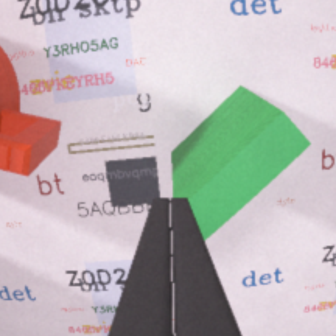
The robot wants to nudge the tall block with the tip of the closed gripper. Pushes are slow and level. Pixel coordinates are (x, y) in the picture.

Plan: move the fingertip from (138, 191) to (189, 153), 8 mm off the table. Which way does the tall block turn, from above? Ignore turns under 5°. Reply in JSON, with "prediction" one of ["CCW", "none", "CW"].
{"prediction": "none"}

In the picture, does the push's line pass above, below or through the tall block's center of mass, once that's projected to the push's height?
Through it

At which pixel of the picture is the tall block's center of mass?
(226, 148)
